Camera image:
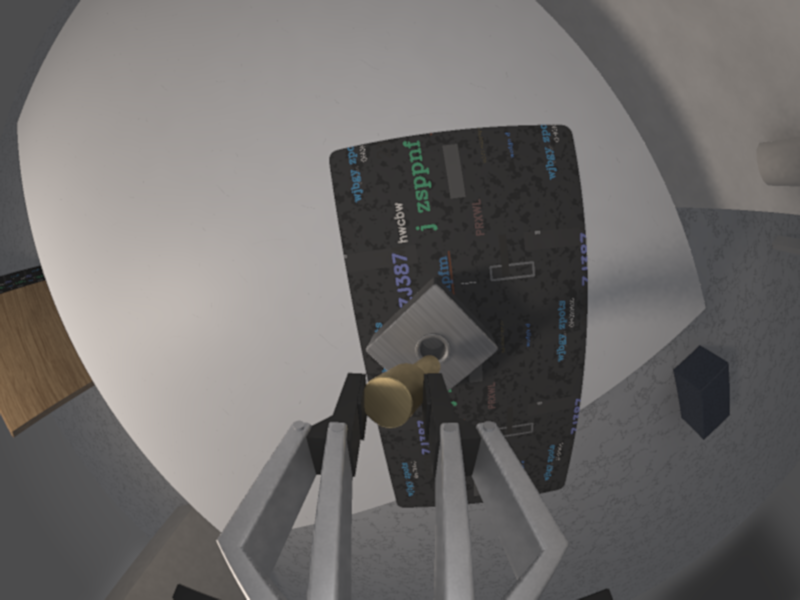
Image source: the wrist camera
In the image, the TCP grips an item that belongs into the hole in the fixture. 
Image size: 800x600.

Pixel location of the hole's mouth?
(432,350)
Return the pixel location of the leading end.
(429,366)
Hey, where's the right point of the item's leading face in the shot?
(440,367)
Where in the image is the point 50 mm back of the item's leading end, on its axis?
(406,385)
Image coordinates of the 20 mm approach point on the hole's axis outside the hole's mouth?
(432,362)
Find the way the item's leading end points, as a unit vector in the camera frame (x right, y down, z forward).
[0.34, -0.01, 0.94]
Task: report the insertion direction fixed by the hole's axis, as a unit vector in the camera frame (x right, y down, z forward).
[0.11, -0.24, 0.96]
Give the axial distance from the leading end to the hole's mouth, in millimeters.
16 mm
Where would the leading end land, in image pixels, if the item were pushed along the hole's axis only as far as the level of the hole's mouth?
(429,356)
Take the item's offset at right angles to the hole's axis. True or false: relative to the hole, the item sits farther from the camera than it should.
True
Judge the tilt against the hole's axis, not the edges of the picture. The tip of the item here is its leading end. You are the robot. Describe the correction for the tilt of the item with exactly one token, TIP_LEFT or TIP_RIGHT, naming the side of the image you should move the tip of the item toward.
TIP_LEFT
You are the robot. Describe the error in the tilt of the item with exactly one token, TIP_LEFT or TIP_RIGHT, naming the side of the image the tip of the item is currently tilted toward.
TIP_RIGHT
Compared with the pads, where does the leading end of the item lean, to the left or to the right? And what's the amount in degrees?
Right, 20°
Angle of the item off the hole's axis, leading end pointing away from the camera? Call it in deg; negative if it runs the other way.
14
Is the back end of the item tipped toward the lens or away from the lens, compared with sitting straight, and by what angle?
Toward the lens, 14°
